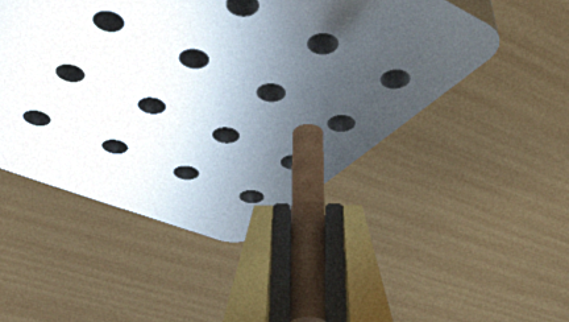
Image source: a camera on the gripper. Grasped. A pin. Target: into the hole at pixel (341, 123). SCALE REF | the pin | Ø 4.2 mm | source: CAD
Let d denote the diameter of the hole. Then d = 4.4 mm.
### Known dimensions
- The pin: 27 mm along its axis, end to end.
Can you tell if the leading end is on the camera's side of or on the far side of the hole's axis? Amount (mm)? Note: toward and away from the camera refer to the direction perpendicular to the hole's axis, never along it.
10 mm to the camera's side

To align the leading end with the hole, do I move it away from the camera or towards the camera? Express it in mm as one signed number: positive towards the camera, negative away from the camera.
-10

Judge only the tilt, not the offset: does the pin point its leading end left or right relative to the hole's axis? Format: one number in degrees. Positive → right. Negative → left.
0

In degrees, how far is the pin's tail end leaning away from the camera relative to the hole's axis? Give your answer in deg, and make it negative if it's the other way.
0
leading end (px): [308, 133]
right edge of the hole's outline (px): [355, 123]
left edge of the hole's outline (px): [326, 123]
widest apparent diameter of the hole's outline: 29 px
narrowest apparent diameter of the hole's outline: 17 px
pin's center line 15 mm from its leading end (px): [307, 232]
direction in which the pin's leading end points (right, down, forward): [0.00, -0.74, 0.67]
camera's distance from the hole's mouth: 12.1 cm
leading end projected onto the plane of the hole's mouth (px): [308, 80]
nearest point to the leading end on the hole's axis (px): [343, 175]
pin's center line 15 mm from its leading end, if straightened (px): [307, 232]
